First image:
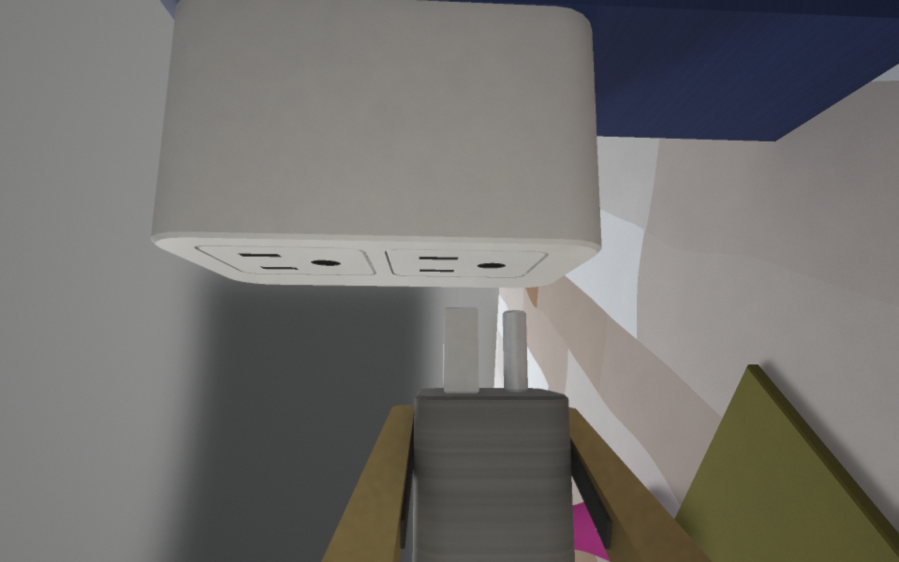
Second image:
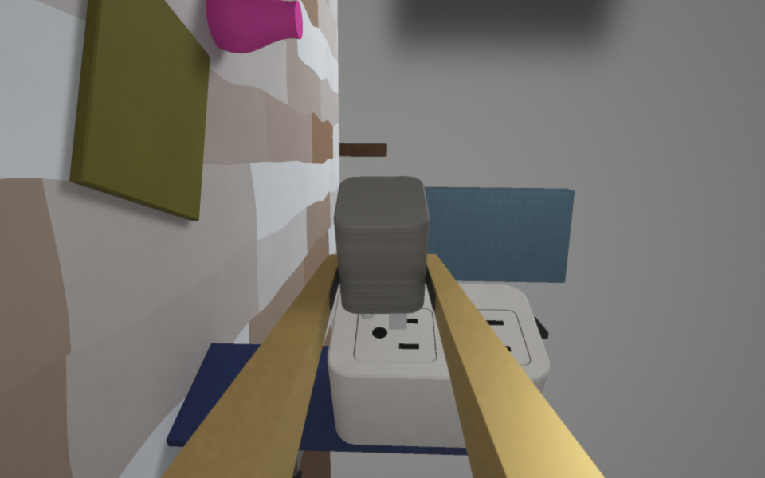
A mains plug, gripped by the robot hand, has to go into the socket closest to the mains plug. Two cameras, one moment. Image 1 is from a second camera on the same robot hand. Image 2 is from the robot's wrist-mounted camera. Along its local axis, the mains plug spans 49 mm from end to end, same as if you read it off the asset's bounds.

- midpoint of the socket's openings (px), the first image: x=462, y=265
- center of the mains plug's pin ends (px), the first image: x=485, y=311
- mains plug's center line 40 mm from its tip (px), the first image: x=487, y=523
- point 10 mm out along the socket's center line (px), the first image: x=462, y=314
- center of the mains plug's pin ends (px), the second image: x=383, y=315
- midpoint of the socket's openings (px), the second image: x=395, y=333
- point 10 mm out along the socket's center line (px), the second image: x=395, y=314
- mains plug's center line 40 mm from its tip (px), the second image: x=381, y=224
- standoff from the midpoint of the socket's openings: 9 mm
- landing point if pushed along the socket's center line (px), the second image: x=383, y=333
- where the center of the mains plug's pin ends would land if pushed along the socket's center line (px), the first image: x=484, y=265
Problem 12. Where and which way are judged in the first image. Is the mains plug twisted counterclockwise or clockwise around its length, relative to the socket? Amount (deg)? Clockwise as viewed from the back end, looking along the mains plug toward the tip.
counterclockwise, 2 degrees
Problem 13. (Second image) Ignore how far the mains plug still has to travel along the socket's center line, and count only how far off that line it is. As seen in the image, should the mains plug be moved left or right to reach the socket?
Right
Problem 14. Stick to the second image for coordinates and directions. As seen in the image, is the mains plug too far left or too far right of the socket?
Too far left
